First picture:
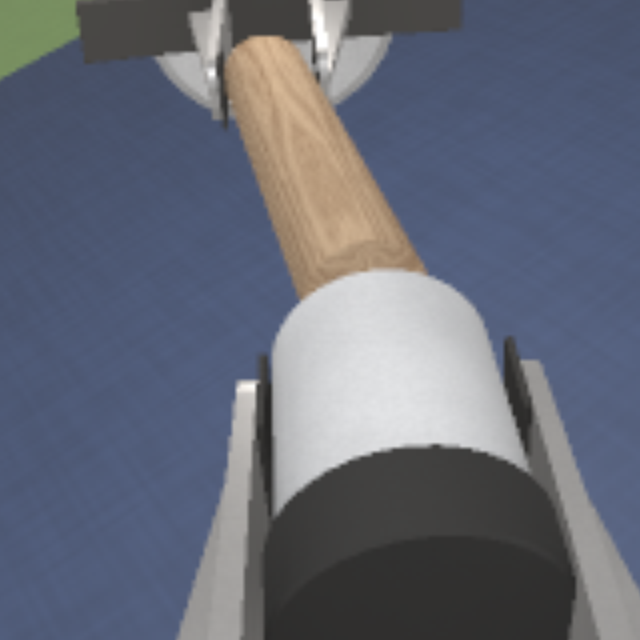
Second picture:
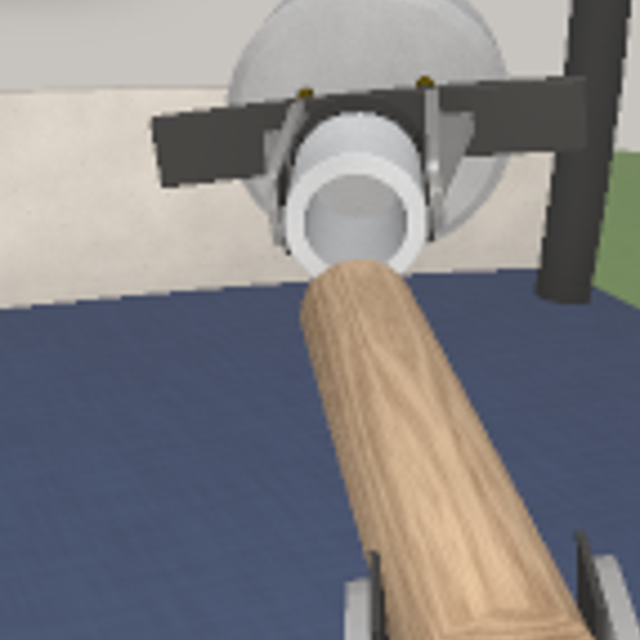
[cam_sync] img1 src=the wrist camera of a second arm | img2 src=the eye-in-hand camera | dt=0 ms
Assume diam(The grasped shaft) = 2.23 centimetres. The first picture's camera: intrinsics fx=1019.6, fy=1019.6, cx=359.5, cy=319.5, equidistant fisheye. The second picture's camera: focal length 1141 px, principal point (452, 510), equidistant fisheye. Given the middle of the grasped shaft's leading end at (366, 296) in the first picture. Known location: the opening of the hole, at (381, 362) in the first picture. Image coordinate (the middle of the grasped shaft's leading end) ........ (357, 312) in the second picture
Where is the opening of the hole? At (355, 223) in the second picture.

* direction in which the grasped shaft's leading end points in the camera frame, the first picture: [0.24, 0.55, -0.80]

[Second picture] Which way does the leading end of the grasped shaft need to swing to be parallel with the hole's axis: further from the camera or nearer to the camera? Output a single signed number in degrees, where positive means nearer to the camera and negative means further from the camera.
2.2

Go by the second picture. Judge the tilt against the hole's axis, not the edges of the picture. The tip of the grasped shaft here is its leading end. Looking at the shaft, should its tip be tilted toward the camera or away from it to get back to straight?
toward
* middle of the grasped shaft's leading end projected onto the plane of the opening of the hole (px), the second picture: (358, 257)
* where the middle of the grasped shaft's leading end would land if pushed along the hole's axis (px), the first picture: (384, 405)
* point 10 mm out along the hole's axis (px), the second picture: (354, 239)
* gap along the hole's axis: 30.2 mm

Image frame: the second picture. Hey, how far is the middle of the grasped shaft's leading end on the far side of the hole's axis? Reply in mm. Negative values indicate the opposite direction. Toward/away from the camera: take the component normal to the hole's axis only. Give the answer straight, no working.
7.9

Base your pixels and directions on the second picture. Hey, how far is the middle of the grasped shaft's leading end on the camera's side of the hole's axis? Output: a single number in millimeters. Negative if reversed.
-7.9
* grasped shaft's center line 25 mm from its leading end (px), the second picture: (377, 364)
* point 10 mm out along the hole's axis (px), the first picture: (374, 323)

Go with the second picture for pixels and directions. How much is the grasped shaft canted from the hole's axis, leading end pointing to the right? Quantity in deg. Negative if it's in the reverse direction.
-8.8
